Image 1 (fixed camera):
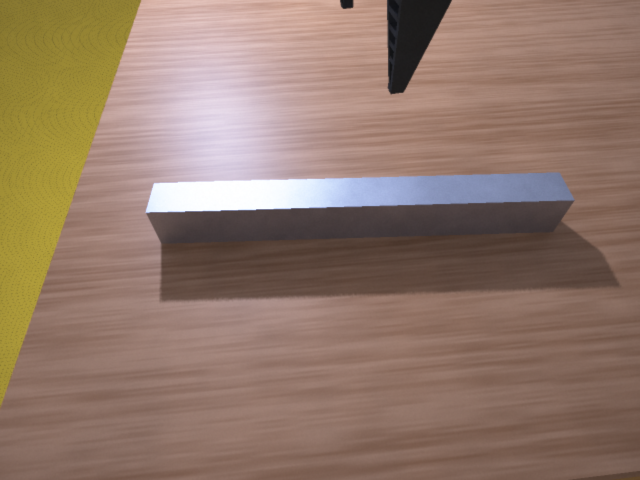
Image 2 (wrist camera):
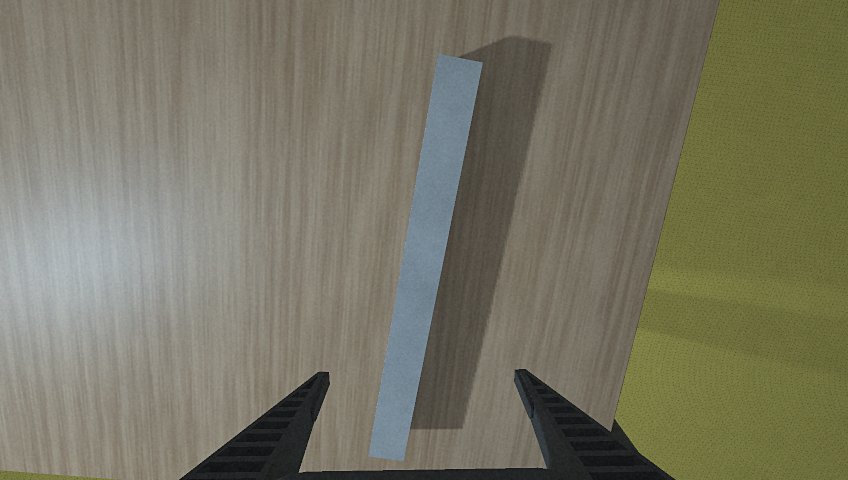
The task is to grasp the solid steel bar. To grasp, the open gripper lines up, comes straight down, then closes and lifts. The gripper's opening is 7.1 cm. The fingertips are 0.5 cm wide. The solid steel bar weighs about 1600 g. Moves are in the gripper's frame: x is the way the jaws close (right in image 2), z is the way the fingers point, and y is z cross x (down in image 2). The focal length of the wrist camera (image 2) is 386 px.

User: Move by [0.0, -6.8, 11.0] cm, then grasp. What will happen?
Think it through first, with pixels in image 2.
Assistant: Open fingertips: [362, 178] and [476, 177]
Their height above the table: 1.8 cm
Way in: clear.
The fingers overlap it by 1.3 cm from their tips.
Width at the pads: 2.6 cm
Once gripped, the pads press on it about 10° from head-on.
Weight: about 1600 g
Center of mass: [418, 274], 6.5 cm horizontally from the middle of where it's gripped
That's more twist than the pads can resist.
Answer: It swings in the fingers, since they grip too far from its center of mass.
